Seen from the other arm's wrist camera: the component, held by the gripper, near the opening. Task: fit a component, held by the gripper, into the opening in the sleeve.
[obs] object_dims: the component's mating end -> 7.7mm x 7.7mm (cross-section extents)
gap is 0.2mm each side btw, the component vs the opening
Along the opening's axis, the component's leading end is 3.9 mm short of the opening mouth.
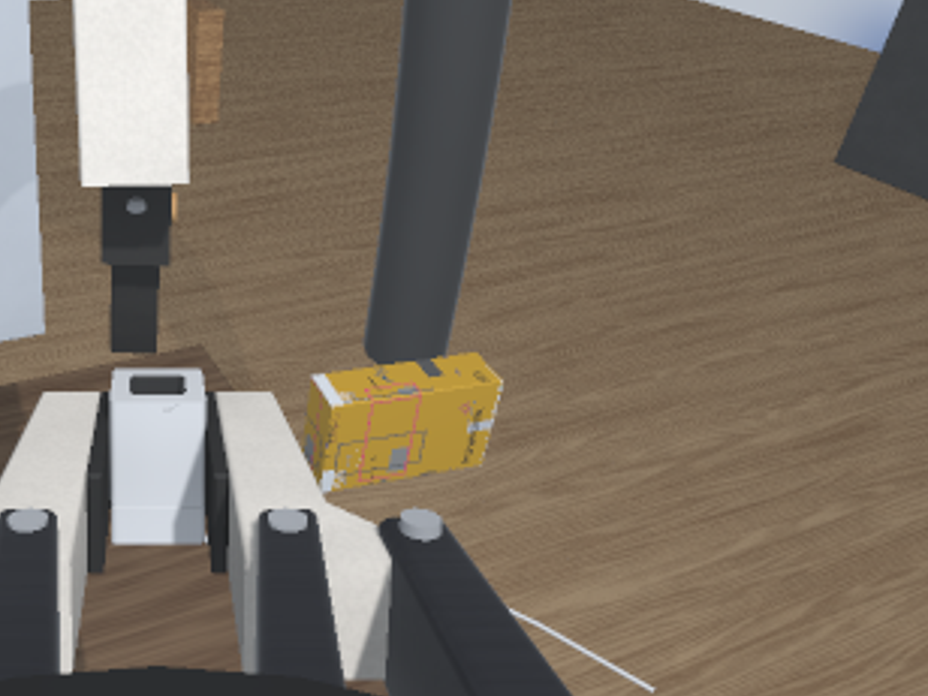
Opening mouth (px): (157,384)
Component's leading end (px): (133,345)
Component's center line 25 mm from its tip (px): (137,198)
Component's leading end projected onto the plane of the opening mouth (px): (133,367)
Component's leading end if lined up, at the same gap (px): (157,361)
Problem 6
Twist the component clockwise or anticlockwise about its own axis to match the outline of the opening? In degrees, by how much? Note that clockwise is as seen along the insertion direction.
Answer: Hard to tell from this view: probably between 12° clockwise and 19° anticlockwise. A closer look or another angle would help.
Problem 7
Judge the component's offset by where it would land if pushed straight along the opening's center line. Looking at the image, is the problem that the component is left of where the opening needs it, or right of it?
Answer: It's left of it.
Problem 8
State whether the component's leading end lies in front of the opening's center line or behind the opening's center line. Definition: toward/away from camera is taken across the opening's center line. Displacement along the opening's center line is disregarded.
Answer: Behind
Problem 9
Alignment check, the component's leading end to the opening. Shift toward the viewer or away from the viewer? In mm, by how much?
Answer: Toward, 8.1 mm
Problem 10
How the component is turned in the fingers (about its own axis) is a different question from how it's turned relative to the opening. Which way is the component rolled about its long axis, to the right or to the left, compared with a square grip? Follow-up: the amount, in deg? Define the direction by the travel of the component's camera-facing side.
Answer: Hard to tell from this view: somewhere between 18° left and 13° right. A closer look or another angle would help.
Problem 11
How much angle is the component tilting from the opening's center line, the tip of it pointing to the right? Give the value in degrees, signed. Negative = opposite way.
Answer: -2
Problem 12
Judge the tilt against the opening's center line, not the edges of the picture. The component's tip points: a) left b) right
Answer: a
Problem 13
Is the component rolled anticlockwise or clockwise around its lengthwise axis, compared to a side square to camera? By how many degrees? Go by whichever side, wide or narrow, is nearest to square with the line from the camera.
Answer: Hard to tell from this view: probably between 5° clockwise and 26° anticlockwise. A closer look or another angle would help.
